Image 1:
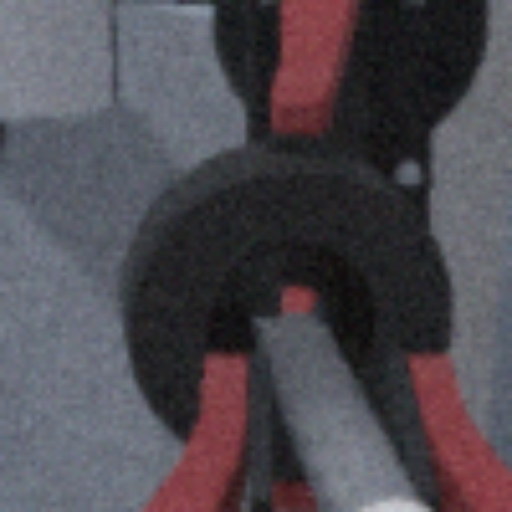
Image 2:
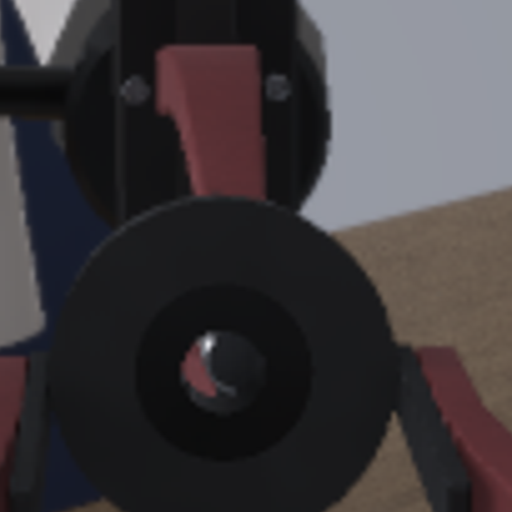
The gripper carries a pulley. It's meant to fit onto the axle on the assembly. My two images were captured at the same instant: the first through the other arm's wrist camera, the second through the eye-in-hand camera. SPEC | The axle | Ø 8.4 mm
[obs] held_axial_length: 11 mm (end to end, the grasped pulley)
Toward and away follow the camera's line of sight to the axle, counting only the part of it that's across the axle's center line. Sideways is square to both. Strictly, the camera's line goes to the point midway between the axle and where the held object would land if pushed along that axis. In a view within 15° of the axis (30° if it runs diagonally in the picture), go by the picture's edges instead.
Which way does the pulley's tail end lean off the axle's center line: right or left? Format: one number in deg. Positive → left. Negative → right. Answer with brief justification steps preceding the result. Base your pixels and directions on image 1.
Leading end at (292, 324)
10 mm back along its center line: (279, 295)
If it were straight, that would be at (278, 296)
The difference has a component of 0.6 px right
At about 8.59 px/mm, that's 0.6 / 8.59 = 0.1 mm
Its tail end leans asin(0.1 / 10) = 1° that way, so its leading end points left
=> -1
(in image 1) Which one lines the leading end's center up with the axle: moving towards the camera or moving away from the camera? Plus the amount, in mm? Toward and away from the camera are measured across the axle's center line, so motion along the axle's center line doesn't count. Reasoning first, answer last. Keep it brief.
Leading end at (292, 324), axle at (294, 346)
Gap along the axis ≈ 0.3 mm
Pushed straight on, it lands at (293, 325)
Its miss has a component of 18.7 px towards the camera
Scale that way ≈ 8.39 px/mm
Offset = 18.7 / 8.39 = 2.2 mm
=> Away, 2.2 mm
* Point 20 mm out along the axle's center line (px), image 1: (267, 289)
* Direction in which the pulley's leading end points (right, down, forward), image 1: [0.14, 0.24, -0.96]
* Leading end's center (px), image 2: (219, 358)
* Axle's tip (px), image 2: (240, 358)
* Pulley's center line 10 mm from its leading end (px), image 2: (223, 371)
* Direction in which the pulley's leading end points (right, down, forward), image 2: [0.01, -0.04, 1.00]
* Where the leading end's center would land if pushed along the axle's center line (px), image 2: (219, 357)
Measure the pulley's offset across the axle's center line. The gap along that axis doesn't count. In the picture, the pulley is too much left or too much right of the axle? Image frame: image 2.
Too much left
